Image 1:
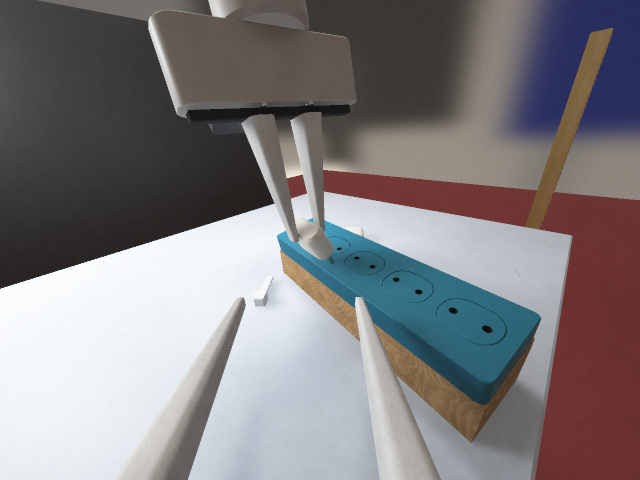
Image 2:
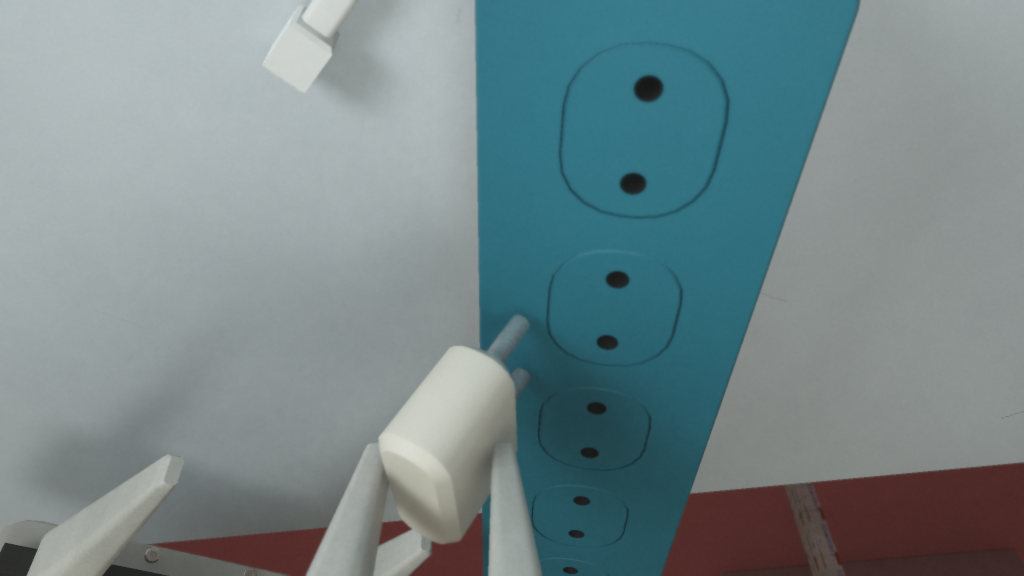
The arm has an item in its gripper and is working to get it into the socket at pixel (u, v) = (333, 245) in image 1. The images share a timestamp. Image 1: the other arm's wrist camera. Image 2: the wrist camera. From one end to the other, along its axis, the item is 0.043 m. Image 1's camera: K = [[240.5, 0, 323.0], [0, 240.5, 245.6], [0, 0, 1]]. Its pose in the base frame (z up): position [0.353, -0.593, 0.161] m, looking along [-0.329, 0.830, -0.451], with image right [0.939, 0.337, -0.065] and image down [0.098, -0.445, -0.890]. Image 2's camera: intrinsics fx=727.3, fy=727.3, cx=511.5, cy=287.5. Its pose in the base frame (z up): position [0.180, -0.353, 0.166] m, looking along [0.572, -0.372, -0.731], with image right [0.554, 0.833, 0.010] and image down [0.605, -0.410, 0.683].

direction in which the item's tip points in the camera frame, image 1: [0.42, 0.58, 0.69]
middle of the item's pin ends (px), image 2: (523,347)
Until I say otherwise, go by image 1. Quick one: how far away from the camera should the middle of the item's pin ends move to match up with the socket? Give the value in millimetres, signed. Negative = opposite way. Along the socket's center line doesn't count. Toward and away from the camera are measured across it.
+20.8
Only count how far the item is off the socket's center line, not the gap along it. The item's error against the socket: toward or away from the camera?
Toward
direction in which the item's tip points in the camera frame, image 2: [0.50, -0.64, 0.59]
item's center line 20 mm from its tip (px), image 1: (315,244)
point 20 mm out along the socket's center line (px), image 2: (607,384)
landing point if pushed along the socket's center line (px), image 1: (325,259)
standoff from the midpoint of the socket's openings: 1.4 mm
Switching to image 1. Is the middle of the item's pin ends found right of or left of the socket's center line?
left
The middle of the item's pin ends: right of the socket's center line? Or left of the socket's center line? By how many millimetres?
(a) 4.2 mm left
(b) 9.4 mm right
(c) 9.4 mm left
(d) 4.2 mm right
c
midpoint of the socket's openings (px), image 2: (612,312)
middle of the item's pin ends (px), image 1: (325,258)
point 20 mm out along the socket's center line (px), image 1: (329,227)
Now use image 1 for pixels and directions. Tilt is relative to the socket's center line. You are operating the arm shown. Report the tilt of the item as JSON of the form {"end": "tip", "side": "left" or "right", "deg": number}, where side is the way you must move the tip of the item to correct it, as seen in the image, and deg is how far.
{"end": "tip", "side": "left", "deg": 15.9}
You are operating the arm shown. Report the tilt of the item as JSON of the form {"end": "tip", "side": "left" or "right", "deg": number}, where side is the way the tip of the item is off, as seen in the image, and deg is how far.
{"end": "tip", "side": "right", "deg": 15.9}
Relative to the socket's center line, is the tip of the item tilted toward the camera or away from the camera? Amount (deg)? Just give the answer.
away, 15.3 degrees
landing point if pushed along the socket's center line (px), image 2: (523,343)
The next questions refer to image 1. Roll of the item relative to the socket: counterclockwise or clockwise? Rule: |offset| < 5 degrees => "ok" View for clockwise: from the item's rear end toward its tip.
ok
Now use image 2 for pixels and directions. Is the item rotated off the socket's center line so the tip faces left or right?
right
